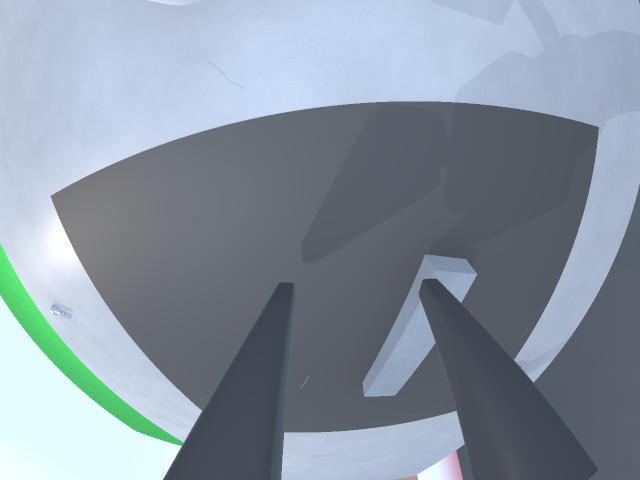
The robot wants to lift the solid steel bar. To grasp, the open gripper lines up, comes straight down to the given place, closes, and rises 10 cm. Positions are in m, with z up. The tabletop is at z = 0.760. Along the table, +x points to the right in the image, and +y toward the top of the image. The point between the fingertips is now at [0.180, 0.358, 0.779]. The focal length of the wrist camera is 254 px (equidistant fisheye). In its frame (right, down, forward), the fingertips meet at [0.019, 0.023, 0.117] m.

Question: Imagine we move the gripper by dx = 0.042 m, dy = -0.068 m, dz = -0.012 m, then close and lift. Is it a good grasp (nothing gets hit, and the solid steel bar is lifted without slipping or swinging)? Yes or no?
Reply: Yes

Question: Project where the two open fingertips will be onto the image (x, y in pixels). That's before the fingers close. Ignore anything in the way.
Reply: [363, 350] and [443, 342]

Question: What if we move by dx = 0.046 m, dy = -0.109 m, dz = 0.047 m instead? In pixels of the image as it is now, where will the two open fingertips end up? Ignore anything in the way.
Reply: [369, 446] and [449, 432]

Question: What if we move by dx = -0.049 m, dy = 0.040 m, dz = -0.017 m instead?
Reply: [194, 199] and [320, 193]
